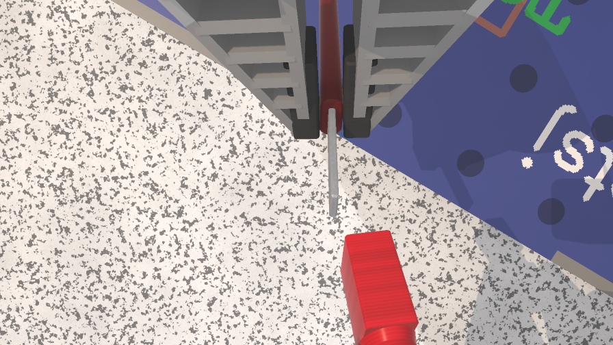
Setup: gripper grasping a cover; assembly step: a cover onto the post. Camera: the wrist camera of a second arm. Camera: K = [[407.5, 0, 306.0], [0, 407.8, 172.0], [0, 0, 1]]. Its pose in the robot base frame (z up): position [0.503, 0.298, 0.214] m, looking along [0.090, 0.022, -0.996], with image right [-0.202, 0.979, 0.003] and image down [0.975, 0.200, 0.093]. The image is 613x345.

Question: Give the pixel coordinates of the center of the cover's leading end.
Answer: (363, 251)

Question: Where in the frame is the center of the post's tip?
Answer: (333, 207)

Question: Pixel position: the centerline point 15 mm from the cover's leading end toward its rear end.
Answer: (381, 320)

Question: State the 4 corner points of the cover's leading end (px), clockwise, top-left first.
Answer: (344, 234), (390, 228), (379, 266), (340, 271)

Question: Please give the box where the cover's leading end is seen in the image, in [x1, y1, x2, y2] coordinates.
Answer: [340, 228, 390, 271]

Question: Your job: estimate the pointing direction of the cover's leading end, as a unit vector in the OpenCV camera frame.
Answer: [-0.13, -0.75, 0.65]

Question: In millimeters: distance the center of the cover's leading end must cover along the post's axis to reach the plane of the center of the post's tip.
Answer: 9.4 mm

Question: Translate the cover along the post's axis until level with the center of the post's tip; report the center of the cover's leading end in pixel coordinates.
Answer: (360, 214)

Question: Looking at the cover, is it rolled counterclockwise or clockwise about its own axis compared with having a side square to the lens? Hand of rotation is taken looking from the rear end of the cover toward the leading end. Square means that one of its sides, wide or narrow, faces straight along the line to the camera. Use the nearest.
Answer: Clockwise

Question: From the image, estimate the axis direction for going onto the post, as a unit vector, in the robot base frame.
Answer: [-0.69, -0.12, -0.71]

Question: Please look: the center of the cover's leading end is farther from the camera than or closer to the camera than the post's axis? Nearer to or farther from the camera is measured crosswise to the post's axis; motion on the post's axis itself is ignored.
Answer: Farther

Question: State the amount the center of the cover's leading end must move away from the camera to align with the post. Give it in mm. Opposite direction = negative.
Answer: -3.3

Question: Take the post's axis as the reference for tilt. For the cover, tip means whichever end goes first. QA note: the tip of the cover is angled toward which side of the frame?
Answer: Left

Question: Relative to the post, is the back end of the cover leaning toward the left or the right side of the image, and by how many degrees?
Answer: Toward the right side, 9 degrees

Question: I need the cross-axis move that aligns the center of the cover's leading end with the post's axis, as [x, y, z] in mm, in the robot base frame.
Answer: [-0.6, -6.5, 1.7]

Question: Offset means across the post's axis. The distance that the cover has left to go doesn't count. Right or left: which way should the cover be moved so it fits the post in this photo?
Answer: left

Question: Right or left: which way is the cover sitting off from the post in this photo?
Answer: right

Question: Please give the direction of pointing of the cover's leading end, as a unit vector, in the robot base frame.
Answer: [-0.65, -0.26, -0.71]

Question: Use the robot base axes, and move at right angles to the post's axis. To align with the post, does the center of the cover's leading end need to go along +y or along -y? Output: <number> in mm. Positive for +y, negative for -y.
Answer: -6.5
